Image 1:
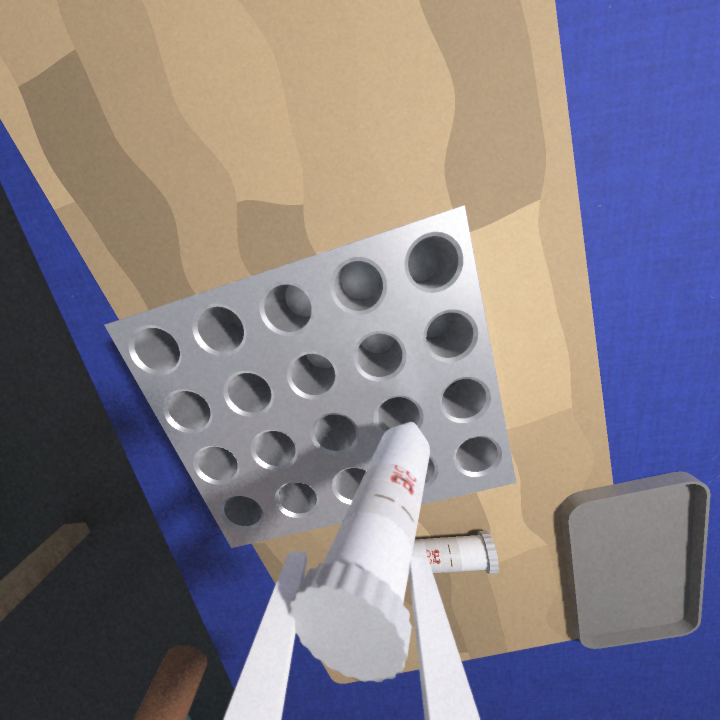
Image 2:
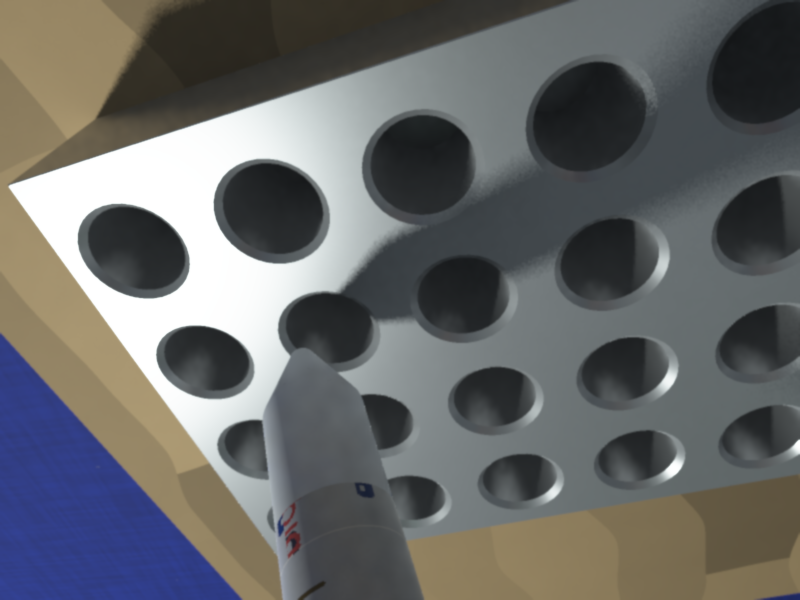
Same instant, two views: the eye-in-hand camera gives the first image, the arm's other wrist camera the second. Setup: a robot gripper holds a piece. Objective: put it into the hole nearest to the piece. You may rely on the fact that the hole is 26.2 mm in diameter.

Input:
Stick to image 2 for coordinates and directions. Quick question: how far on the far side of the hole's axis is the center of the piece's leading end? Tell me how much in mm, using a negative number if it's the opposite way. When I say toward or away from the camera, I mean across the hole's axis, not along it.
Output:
1.7

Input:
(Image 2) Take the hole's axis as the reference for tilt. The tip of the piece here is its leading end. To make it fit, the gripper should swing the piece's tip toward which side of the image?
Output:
Right

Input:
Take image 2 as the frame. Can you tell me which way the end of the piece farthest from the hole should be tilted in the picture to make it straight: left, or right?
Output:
Left
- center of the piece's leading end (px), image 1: (411, 427)
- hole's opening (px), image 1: (398, 418)
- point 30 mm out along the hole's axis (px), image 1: (404, 446)
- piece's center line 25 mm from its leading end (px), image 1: (403, 450)
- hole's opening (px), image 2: (329, 333)
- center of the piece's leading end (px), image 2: (301, 356)
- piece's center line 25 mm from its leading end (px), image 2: (315, 420)
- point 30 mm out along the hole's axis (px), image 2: (315, 406)
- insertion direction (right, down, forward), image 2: [0.02, -0.57, 0.82]
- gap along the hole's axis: 10.5 mm
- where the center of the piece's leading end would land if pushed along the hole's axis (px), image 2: (307, 333)
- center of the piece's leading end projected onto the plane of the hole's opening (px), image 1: (409, 418)

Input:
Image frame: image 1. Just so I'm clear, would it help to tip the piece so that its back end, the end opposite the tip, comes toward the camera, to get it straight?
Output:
No

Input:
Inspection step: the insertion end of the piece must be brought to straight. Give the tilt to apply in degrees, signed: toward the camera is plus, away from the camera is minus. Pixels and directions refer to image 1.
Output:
5°
